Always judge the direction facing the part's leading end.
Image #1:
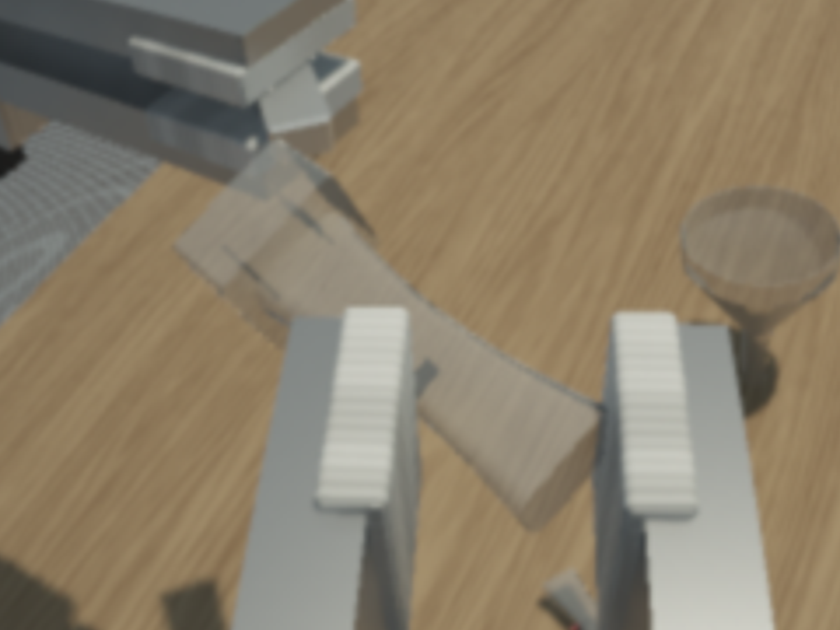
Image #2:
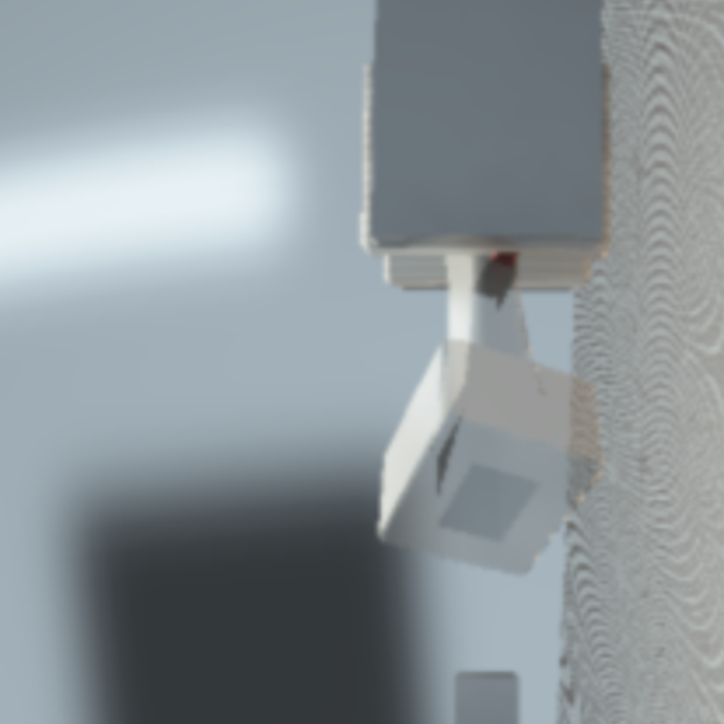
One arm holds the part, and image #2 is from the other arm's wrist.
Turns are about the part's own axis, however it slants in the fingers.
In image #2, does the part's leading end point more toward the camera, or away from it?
toward
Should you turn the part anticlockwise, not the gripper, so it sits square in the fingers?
yes
